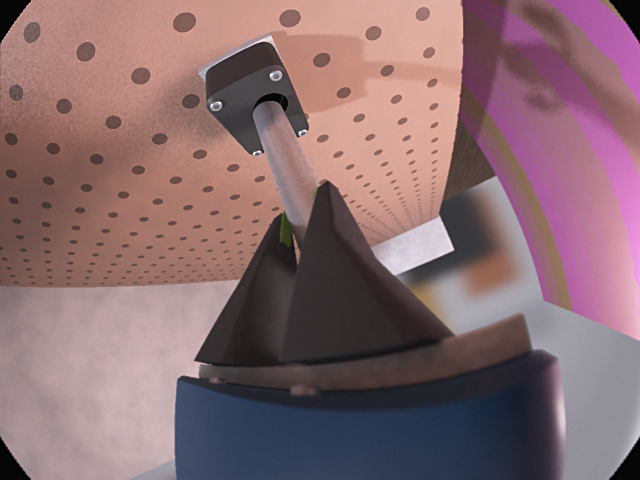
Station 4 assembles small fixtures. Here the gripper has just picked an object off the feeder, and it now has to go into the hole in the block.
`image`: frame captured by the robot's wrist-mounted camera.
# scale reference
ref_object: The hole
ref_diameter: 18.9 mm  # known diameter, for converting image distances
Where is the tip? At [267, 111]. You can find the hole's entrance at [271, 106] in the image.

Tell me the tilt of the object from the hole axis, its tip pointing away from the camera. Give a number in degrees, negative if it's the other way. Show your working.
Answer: Tip at [267, 111]
50 mm back along its center line: [294, 178]
If it were straight, that would be at [292, 187]
The difference has a component of 6.6 px nearer to the camera
At about 1.13 px/mm, that's 6.6 / 1.13 = 5.8 mm
Its back end leans asin(5.8 / 50) = 7° that way, so its tip points further from the camera
So: 7
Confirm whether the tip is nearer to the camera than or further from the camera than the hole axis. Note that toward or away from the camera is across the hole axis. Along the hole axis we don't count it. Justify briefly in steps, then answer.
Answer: Tip at [267, 111], hole at [271, 106]
Gap along the axis ≈ 0.9 mm
Pushed straight in, it lands at [266, 110]
Its miss has a component of 2.5 px further from the camera
Scale that way ≈ 1.31 px/mm
Offset = 2.5 / 1.31 = 1.9 mm
So: Further
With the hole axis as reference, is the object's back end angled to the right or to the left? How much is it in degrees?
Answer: Right, 2 degrees
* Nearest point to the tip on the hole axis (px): [271, 107]
